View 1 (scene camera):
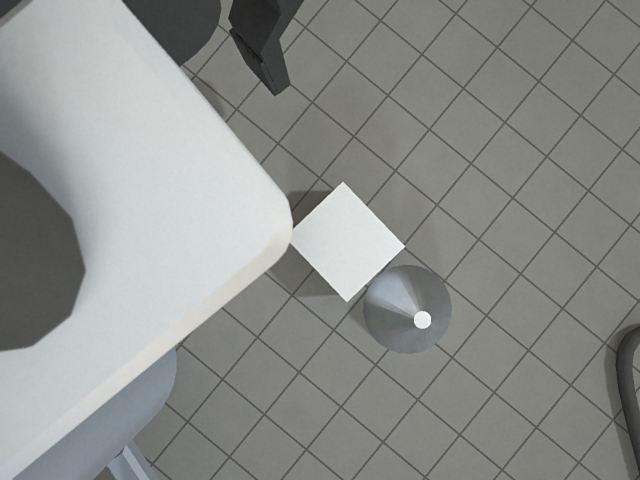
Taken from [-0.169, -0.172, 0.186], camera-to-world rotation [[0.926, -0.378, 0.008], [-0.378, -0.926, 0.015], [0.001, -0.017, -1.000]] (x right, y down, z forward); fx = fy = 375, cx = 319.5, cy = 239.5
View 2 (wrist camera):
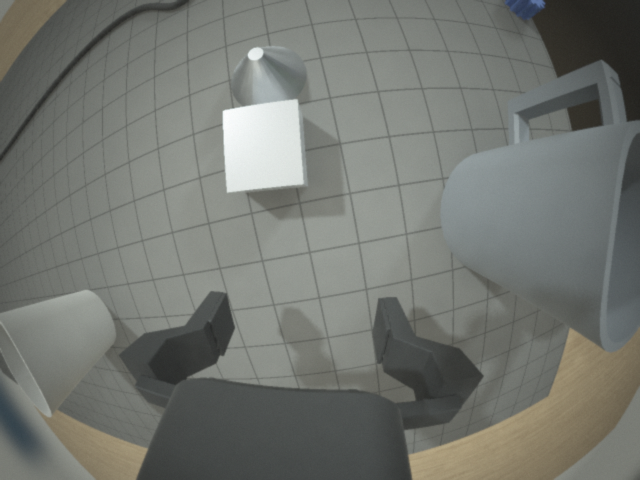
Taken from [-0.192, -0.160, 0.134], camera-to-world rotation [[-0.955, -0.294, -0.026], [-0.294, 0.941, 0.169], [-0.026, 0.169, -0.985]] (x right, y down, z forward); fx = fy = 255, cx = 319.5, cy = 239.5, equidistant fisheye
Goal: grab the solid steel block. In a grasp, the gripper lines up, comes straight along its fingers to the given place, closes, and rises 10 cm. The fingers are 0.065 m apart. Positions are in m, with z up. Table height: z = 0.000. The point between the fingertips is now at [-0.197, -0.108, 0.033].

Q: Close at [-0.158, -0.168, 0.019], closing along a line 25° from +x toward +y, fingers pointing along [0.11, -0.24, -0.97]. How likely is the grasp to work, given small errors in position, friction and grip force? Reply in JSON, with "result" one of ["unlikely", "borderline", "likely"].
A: {"result": "likely"}
